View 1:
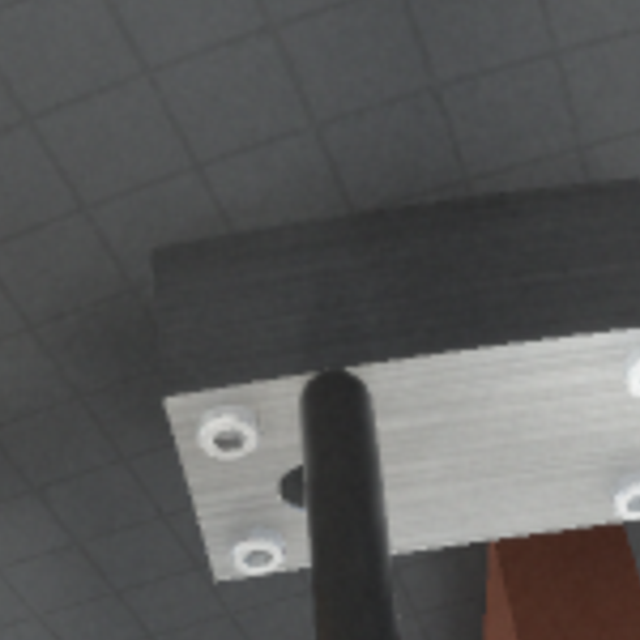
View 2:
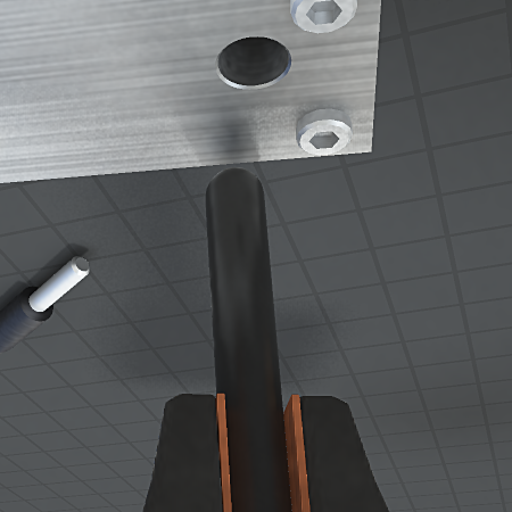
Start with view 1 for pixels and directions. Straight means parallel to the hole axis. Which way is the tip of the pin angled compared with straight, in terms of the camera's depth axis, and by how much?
Toward the camera, 3.4°
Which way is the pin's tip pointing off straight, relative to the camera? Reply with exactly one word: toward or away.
toward
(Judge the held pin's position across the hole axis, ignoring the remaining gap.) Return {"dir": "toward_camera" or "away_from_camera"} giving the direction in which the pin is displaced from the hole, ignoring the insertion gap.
{"dir": "toward_camera"}
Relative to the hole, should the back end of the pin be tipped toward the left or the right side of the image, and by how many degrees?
Toward the right side, 3.7 degrees
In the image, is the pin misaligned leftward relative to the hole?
No
